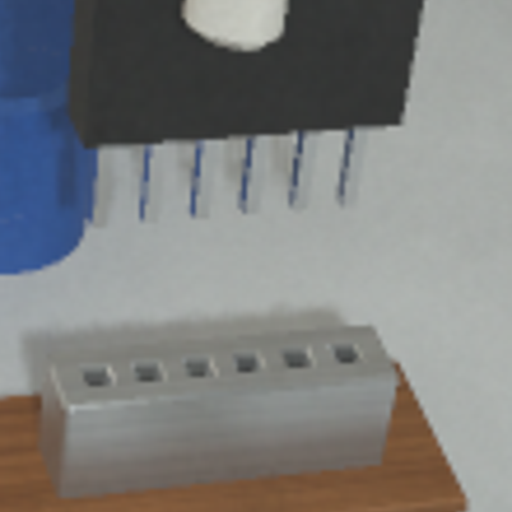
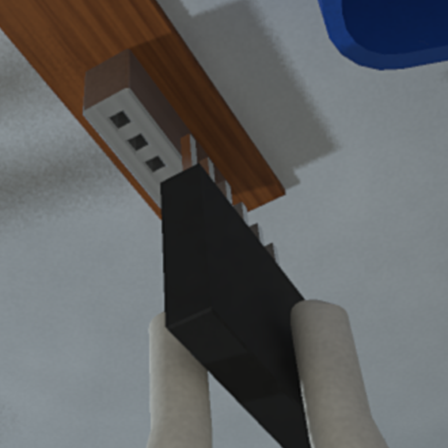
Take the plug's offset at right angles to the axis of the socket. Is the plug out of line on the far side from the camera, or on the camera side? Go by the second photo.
On the camera side, 3.0 mm.
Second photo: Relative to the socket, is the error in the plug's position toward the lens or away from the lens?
Toward the lens
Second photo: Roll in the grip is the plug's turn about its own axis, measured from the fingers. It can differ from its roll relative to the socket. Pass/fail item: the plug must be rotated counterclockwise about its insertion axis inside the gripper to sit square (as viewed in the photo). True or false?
False
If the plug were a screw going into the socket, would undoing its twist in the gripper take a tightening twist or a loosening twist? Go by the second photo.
It would take a tightening twist of 30.3 degrees.
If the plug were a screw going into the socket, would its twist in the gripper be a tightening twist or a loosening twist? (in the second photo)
It would be a loosening twist of 30.3 degrees.
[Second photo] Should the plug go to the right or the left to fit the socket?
It should go to the left.
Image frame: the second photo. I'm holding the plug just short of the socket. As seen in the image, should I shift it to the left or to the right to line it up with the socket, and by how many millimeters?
To the left, 10.3 mm
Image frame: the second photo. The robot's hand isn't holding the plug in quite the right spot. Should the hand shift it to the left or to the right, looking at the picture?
It should shift it to the left.
